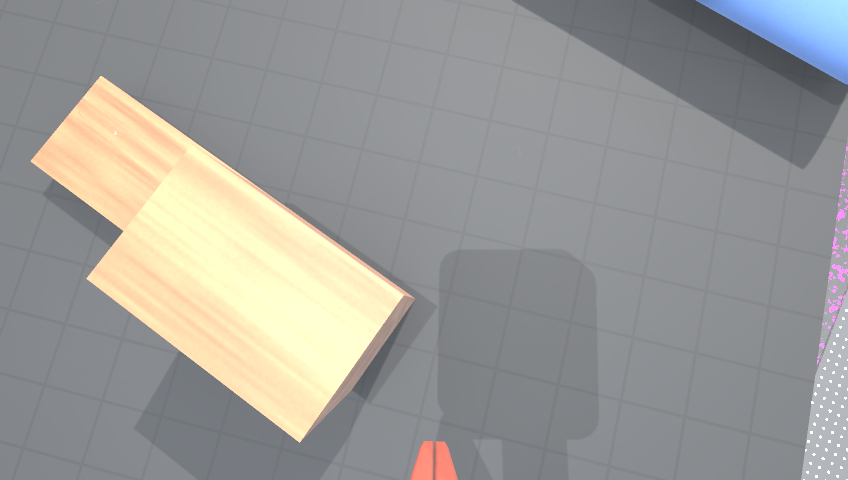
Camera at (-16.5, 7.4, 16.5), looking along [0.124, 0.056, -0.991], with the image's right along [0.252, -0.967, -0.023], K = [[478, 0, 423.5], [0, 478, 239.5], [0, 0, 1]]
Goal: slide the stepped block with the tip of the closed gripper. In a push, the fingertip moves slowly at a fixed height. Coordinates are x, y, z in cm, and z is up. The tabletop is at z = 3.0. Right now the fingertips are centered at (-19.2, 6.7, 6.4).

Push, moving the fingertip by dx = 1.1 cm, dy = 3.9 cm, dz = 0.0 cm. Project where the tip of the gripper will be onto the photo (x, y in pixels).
(268, 343)

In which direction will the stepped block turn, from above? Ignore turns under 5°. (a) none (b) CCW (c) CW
c

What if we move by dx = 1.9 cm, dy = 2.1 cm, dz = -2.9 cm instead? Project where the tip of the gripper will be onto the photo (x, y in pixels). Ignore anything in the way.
(376, 322)

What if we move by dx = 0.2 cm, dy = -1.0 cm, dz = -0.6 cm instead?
(483, 439)

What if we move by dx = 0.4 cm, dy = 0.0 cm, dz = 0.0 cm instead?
(438, 426)
